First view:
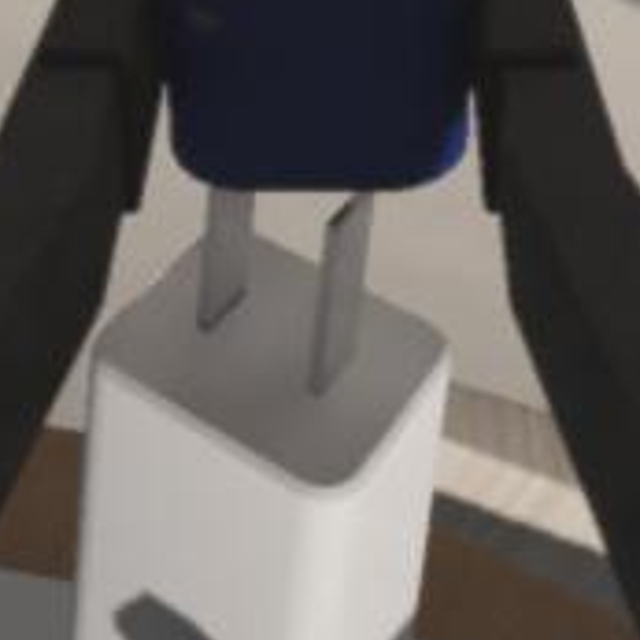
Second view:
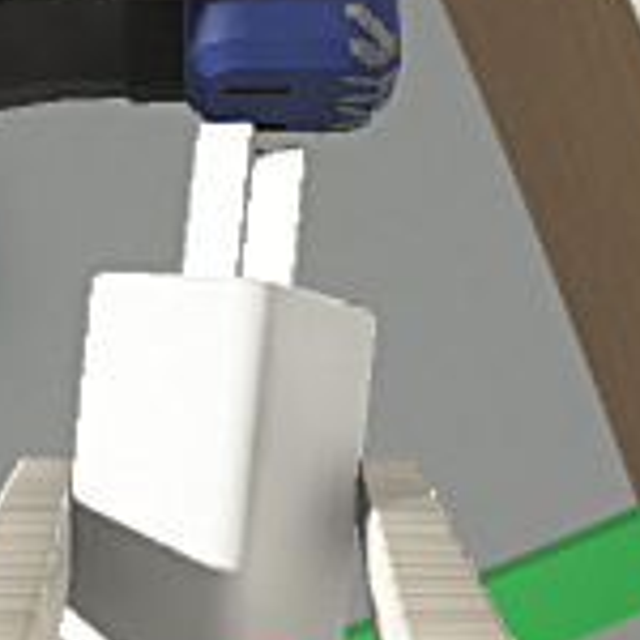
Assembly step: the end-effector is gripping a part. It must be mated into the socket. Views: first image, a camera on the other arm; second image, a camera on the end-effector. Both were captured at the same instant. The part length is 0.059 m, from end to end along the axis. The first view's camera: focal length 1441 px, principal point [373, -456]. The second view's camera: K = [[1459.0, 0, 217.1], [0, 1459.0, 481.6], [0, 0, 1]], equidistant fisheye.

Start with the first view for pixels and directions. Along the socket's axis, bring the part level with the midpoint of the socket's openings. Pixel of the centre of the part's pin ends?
[292, 146]

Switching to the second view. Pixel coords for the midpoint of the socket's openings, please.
[255, 109]

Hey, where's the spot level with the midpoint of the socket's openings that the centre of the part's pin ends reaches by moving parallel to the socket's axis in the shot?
[256, 109]

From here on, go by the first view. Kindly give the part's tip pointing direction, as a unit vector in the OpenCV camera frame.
[0.11, -0.97, -0.22]

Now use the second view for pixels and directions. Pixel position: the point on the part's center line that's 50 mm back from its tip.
[212, 568]

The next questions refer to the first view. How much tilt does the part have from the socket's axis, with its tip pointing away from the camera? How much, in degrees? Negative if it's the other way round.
5.4

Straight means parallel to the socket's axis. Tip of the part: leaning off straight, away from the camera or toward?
Away

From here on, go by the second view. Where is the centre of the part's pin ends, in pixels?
[256, 136]

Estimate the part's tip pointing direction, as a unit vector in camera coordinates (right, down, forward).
[0.10, -0.99, -0.03]

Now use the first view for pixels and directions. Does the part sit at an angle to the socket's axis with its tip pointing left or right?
Right

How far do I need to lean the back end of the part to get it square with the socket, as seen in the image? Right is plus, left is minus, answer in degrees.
6.5°

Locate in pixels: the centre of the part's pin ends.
[292, 175]

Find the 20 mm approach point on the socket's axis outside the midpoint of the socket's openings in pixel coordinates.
[297, 314]

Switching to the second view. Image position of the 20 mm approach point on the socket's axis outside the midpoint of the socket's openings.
[256, 276]

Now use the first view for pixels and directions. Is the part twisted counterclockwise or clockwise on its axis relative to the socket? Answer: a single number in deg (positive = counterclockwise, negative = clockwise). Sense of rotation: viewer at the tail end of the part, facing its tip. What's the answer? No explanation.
30.4

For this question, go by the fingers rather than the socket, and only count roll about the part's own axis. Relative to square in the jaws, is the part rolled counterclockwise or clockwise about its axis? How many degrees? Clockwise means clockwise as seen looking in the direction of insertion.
Counterclockwise, 30.7°

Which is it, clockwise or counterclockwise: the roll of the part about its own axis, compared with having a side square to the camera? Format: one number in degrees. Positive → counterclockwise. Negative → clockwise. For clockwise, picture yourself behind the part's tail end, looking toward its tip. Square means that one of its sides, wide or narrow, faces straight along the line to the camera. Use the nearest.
29.2

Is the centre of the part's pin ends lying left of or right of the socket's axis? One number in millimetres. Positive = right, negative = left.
-0.1

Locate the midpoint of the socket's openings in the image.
[293, 146]

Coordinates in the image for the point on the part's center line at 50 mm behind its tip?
[246, 608]
